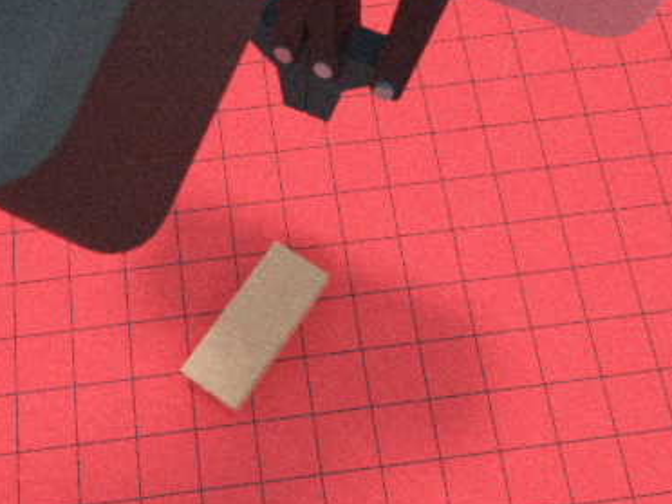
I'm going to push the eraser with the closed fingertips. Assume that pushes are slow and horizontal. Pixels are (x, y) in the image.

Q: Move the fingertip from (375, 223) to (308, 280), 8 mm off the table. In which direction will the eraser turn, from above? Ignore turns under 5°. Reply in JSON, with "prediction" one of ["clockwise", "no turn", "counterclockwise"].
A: {"prediction": "no turn"}
